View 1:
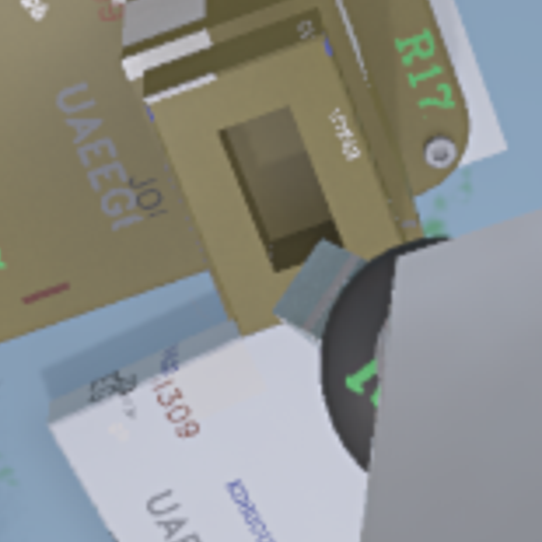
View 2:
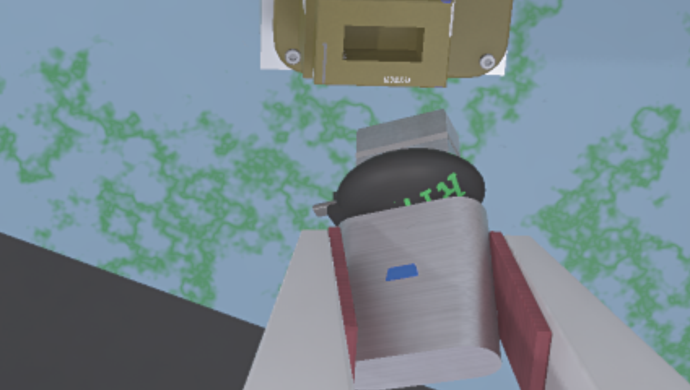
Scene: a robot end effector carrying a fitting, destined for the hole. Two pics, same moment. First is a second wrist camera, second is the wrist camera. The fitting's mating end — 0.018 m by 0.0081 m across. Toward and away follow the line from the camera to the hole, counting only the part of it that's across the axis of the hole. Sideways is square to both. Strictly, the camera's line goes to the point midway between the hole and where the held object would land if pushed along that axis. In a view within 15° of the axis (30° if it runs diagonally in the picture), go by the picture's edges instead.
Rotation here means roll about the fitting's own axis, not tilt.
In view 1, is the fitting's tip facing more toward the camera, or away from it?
Away
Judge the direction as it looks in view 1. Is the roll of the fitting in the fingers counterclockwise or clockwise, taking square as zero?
Counterclockwise
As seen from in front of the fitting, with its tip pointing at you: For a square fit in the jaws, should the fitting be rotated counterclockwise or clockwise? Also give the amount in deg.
28 degrees counterclockwise
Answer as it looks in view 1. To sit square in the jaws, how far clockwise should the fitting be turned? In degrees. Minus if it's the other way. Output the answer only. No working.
+28
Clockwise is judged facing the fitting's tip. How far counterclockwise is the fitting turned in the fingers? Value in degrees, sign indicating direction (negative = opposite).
-28
